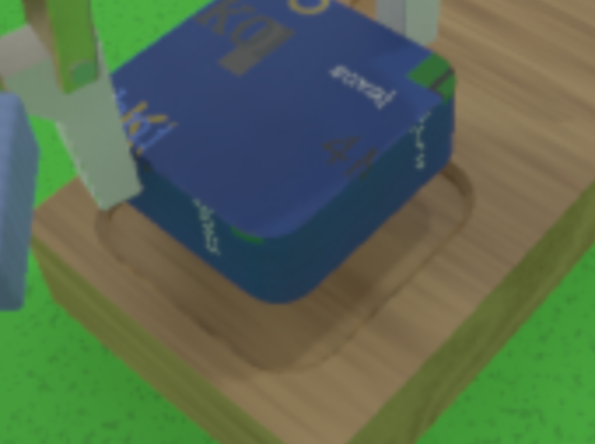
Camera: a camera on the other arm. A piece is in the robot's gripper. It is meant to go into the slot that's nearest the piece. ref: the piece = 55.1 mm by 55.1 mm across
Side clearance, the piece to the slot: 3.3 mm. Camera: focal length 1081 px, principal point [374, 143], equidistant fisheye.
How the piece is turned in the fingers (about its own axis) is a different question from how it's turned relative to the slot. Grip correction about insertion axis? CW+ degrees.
+14°
